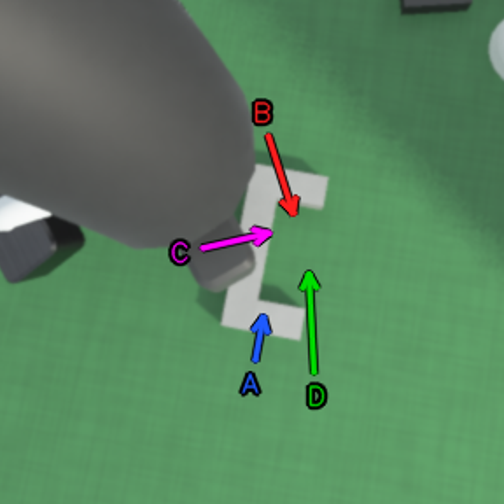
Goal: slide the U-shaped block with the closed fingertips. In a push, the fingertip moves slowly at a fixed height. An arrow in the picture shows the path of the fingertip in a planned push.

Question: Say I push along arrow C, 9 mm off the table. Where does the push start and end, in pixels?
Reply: From (202, 248) to (268, 233)

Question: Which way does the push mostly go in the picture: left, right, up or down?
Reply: right

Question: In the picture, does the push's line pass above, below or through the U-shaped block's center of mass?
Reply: Above it

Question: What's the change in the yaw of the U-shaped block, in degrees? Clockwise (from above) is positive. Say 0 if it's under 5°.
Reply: 13
